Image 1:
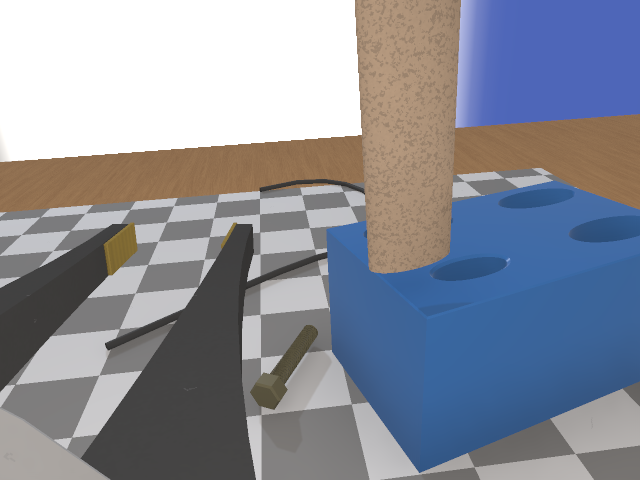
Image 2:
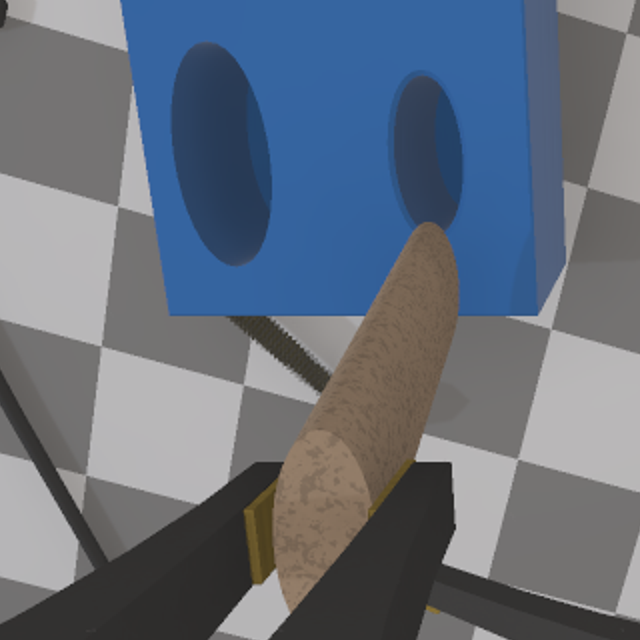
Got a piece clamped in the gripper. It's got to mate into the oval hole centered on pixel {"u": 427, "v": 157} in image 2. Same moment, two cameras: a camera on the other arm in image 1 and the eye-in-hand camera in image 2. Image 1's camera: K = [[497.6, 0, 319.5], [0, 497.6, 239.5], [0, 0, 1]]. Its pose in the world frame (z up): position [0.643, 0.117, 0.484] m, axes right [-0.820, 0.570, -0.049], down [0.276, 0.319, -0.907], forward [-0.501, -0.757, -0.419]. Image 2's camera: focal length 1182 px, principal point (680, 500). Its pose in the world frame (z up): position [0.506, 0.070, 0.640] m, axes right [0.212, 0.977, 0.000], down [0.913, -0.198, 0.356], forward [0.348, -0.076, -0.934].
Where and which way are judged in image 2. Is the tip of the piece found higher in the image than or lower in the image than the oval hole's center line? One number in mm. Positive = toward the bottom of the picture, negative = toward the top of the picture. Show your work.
Tip at (429, 294), oval hole at (427, 157)
Gap along the axis ≈ 9.1 mm
Pushed straight in, it lands at (437, 286)
Its miss has a component of 128.6 px toward the bottom of the picture
Scale that way ≈ 5.11 px/mm
Offset = 128.6 / 5.11 = 25.2 mm
Answer: 25.2

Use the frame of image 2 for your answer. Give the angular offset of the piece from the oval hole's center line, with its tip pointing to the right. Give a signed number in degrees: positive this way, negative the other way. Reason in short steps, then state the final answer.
Tip at (429, 294)
50 mm back along its center line: (392, 381)
If it were straight, that would be at (365, 356)
The difference has a component of 24.3 px to the right
At about 6.35 px/mm, that's 24.3 / 6.35 = 3.8 mm
Its rear end leans asin(3.8 / 50) = 4° that way, so its tip points to the left
Answer: -4

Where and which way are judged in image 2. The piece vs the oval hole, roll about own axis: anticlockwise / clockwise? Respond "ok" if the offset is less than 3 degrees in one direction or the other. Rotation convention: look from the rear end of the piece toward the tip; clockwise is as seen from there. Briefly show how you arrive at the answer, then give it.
Across its tip, its midline runs from (398, 292) to (459, 296)
Matched to the oval hole, that would run from (399, 295) to (459, 294)
So it's rolled about 5° clockwise
Answer: clockwise

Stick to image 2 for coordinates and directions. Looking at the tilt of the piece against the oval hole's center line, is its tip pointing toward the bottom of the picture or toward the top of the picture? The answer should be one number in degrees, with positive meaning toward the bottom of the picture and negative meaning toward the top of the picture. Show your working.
Tip at (429, 294)
50 mm back along its center line: (392, 381)
If it were straight, that would be at (365, 356)
The difference has a component of 25.3 px toward the bottom of the picture
At about 6.21 px/mm, that's 25.3 / 6.21 = 4.1 mm
Its rear end leans asin(4.1 / 50) = 5° that way, so its tip points toward the top of the picture
Answer: -5

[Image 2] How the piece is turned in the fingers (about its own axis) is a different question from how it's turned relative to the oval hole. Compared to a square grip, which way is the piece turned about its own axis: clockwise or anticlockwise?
clockwise
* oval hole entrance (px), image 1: (470, 266)
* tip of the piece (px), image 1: (409, 259)
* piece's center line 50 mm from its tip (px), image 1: (409, 107)
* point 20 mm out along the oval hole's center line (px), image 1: (475, 213)
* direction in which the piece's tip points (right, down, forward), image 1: [0.09, 0.86, 0.51]
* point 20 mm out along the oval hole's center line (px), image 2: (405, 167)
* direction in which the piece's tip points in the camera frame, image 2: [-0.08, -0.43, 0.90]
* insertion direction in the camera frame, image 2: [0.00, -0.36, 0.93]
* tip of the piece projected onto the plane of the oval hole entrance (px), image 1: (409, 283)

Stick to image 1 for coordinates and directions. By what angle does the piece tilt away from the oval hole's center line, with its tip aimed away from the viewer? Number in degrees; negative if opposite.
6

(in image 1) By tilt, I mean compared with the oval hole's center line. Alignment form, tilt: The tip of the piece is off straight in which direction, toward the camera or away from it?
The tip is off straight by 6° away from the camera.
